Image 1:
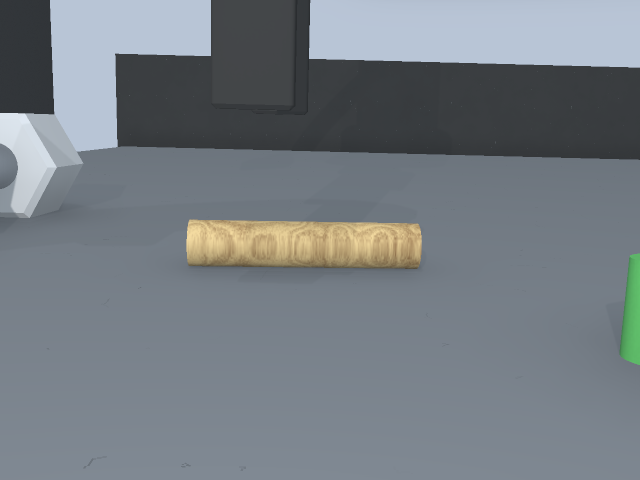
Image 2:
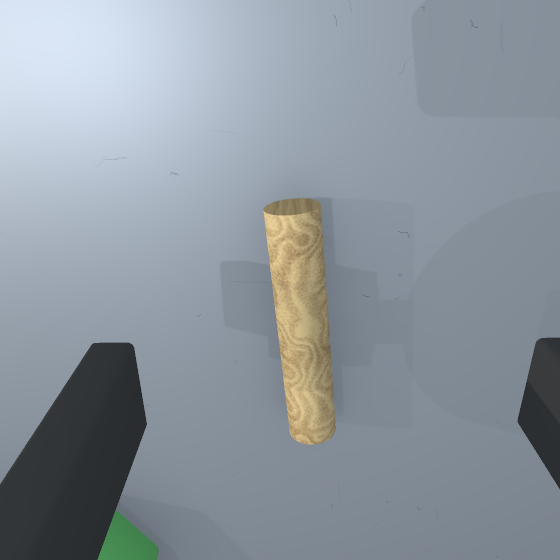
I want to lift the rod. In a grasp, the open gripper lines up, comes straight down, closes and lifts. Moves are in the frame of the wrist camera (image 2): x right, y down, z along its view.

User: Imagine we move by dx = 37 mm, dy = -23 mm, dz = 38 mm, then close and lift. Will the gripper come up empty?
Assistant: Yes.

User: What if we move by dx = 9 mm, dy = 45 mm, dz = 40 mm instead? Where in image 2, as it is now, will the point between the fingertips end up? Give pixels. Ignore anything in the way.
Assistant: [348, 499]

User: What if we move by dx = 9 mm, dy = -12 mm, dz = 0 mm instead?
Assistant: [369, 327]

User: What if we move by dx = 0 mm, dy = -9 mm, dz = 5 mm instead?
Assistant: [329, 341]
